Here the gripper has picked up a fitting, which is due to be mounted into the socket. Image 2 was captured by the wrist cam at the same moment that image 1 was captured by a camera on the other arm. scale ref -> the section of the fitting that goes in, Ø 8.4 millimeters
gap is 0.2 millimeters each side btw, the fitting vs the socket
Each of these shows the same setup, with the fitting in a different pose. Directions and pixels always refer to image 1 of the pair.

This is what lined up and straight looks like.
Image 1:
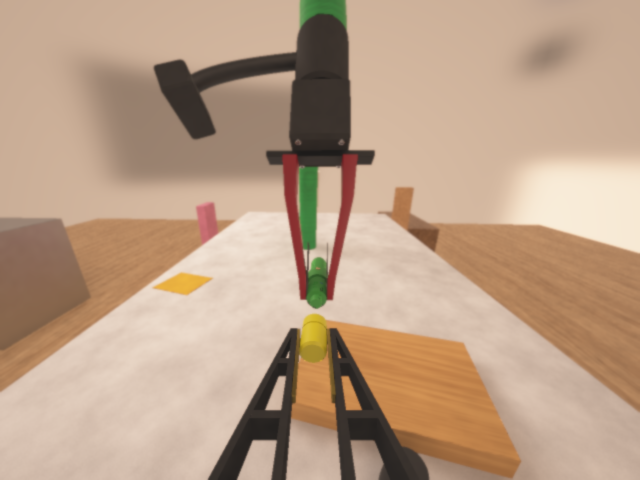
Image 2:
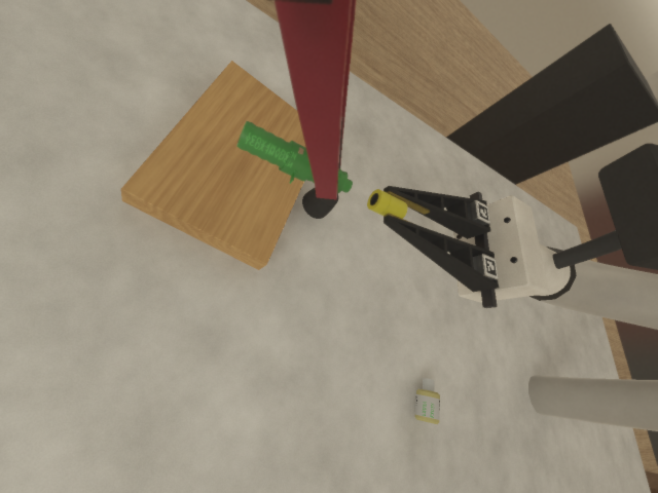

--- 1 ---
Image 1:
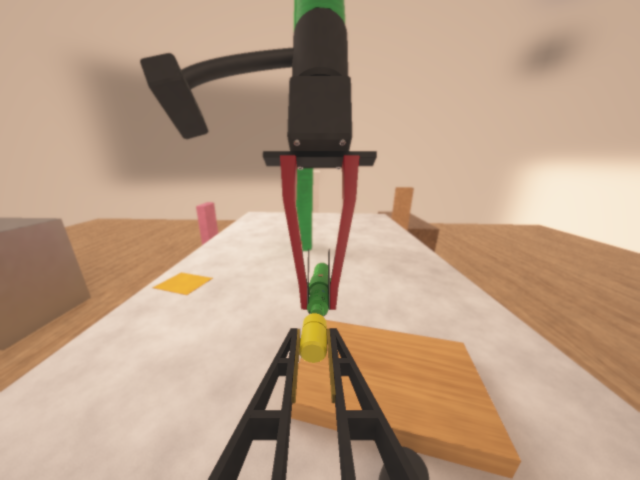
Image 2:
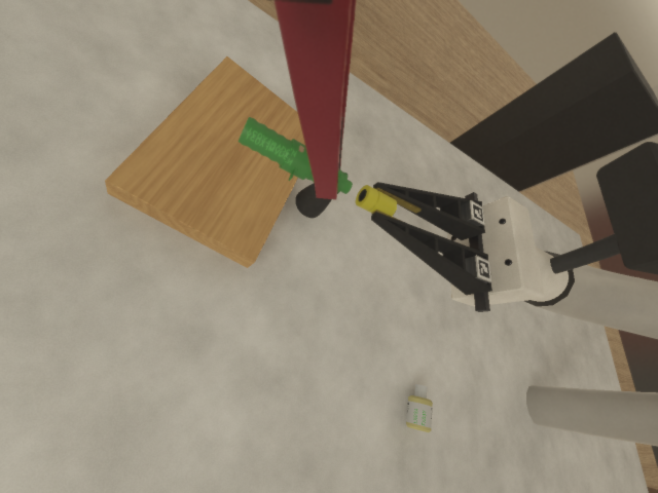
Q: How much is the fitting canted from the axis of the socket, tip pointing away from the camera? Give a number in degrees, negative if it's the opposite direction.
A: 0.0
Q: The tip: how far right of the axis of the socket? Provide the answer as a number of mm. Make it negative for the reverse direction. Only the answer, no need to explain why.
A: 1
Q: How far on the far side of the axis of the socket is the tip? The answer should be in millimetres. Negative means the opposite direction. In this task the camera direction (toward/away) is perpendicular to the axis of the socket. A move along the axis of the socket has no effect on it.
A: 1

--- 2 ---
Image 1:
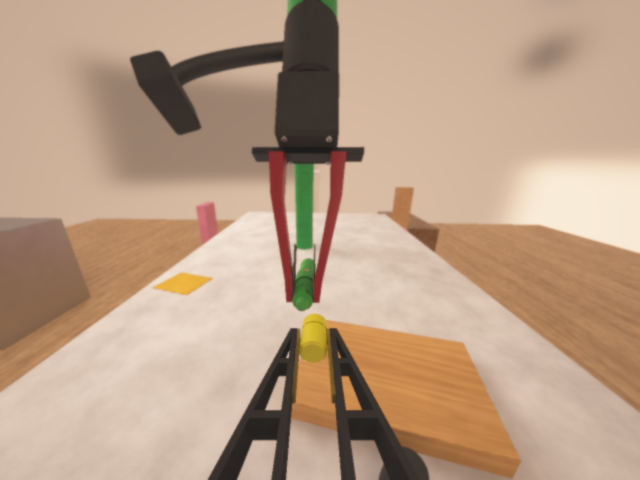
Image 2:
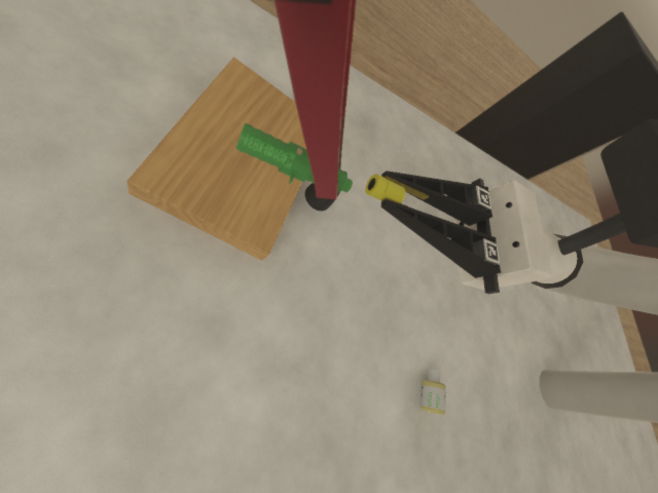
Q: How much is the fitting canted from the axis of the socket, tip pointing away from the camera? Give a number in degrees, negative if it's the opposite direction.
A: 0.0
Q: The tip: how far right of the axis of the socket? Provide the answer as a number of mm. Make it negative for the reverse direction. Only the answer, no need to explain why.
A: -10

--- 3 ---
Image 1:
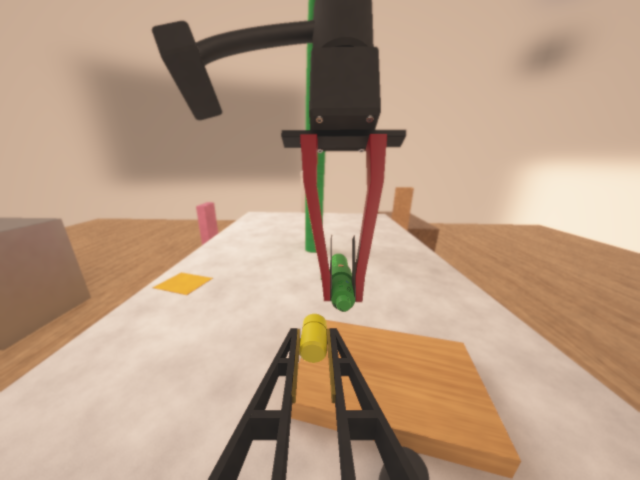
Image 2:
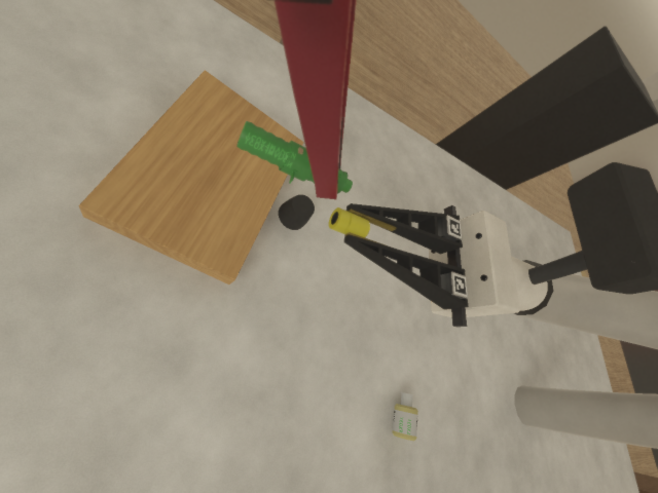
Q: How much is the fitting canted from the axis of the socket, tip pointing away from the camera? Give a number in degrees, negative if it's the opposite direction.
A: -0.4
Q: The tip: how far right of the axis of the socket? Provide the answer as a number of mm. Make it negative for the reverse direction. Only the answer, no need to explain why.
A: 18
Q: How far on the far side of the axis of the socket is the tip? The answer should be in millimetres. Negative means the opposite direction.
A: -12

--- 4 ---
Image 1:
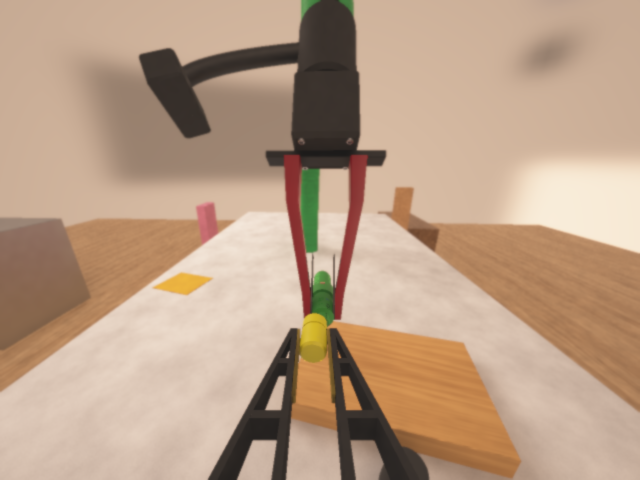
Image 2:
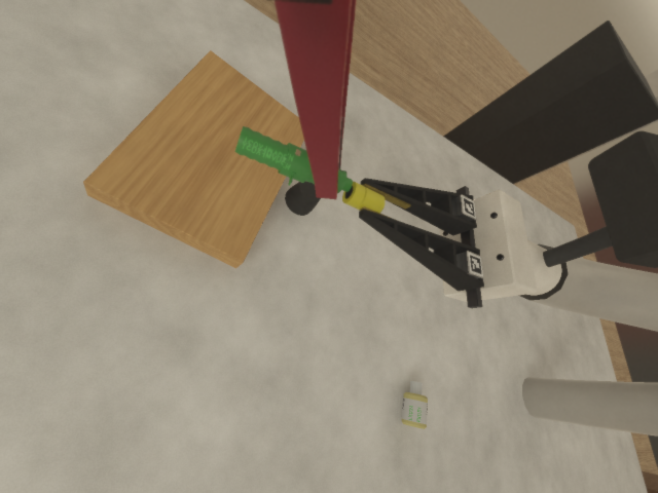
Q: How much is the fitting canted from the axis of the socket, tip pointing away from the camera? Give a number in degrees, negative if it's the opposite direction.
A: -3.9
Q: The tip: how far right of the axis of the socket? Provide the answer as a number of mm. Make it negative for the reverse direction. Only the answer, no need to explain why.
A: 5
